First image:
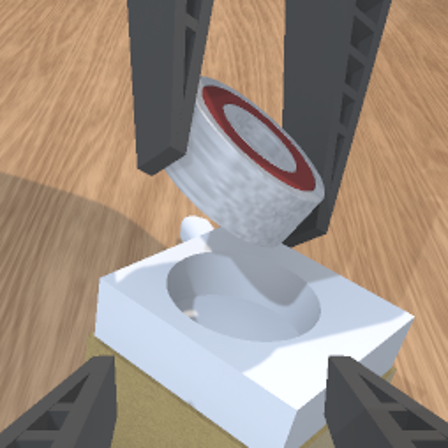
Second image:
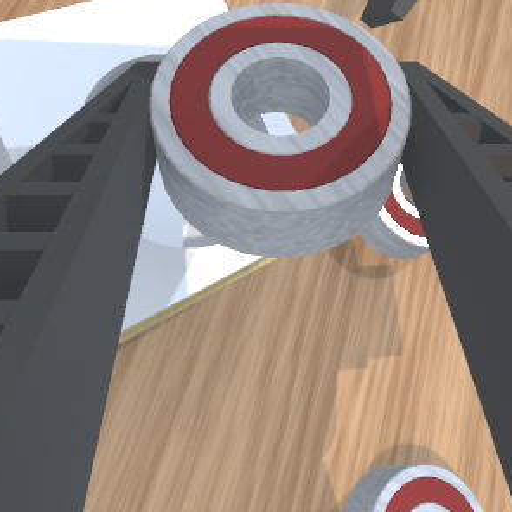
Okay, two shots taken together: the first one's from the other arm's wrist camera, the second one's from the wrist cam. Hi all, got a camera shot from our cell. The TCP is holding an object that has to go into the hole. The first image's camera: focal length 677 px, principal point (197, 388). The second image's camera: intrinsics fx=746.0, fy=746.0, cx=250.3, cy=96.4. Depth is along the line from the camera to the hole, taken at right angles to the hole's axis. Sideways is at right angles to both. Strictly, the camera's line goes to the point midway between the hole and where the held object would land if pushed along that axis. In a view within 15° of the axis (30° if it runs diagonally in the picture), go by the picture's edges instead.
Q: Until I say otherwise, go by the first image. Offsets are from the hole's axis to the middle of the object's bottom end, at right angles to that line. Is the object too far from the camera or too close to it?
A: Too far from the camera, by 4 mm.
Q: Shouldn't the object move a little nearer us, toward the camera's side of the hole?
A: Yes
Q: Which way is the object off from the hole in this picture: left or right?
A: left
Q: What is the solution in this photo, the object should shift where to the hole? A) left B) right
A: B
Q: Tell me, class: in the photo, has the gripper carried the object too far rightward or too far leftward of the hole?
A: It has carried it too far leftward.
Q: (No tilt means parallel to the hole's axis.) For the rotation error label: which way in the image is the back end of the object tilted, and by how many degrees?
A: Right, 27°
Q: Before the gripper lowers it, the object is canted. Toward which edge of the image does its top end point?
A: Right
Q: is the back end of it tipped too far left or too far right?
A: right
